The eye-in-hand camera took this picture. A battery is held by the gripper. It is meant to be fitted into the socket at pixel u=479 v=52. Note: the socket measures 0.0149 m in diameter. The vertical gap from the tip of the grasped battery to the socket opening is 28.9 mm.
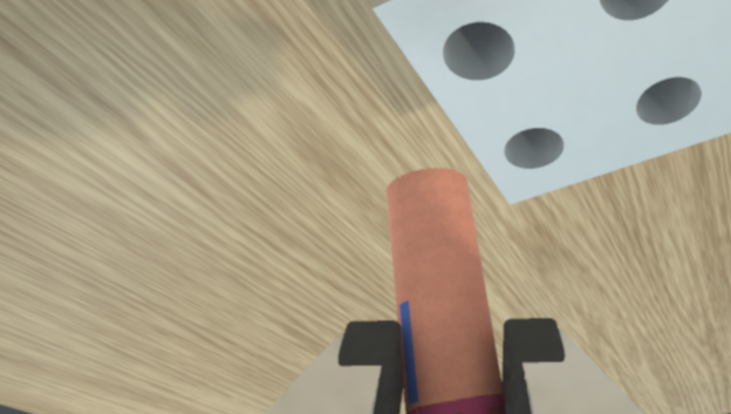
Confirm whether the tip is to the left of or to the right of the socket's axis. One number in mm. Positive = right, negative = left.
-11

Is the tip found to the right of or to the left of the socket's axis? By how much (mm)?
left, 11 mm

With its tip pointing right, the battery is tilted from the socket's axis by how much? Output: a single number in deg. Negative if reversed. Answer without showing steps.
-5

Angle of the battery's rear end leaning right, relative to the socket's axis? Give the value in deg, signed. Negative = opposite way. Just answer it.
+5

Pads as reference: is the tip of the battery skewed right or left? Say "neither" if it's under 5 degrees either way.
left

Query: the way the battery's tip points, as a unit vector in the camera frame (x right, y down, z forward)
[-0.16, -0.86, 0.49]

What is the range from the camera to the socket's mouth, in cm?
11.2 cm

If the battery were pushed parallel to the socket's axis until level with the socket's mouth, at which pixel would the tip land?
(426, 79)

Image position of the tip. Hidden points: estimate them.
(427, 185)

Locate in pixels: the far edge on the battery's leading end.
(429, 201)

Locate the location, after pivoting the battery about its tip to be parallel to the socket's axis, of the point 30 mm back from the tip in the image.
(428, 356)

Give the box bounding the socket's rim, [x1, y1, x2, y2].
[442, 21, 515, 80]

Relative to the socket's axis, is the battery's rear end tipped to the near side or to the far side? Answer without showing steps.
far side

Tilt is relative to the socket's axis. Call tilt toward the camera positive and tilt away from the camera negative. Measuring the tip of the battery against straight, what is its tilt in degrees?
+15°

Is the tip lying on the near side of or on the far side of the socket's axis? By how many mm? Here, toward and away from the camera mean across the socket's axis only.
far side, 6 mm

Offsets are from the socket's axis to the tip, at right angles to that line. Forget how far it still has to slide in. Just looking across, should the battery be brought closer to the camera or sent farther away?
closer

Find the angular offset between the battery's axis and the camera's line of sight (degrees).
65 degrees
